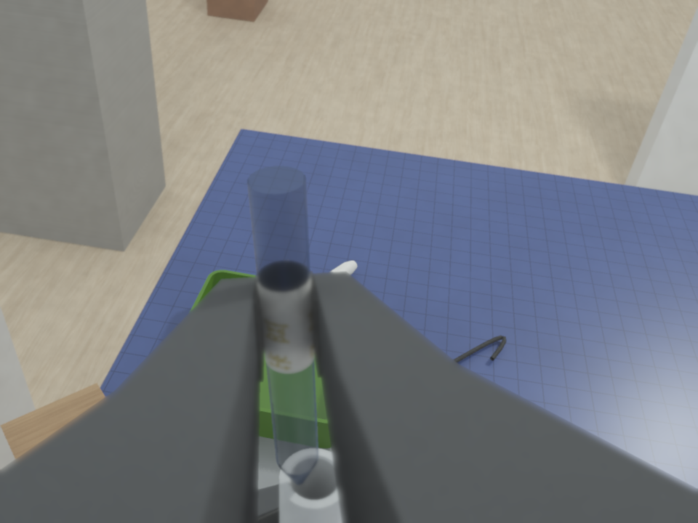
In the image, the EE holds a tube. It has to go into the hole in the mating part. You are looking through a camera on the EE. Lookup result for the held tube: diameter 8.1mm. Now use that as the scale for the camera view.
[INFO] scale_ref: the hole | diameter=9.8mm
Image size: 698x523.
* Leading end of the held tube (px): (299, 480)
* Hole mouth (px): (314, 477)
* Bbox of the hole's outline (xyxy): [289, 456, 338, 498]
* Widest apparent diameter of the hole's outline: 49 px
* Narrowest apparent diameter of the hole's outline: 42 px
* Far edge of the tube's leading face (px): (299, 476)
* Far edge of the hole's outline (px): (314, 456)
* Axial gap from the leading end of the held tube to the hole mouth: 0.4 mm
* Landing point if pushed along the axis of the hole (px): (299, 481)
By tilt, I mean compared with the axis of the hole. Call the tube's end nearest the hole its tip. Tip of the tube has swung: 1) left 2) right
2
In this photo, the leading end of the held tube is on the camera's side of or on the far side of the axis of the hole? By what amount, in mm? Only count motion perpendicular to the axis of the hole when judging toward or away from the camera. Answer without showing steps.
Camera's side, 1.1 mm
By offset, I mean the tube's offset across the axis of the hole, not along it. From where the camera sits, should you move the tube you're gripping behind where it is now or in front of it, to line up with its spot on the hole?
Behind
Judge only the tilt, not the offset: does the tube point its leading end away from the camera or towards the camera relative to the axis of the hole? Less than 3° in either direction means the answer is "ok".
ok
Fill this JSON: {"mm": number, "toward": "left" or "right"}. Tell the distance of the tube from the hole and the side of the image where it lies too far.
{"mm": 3.0, "toward": "left"}
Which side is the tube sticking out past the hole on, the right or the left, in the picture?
left
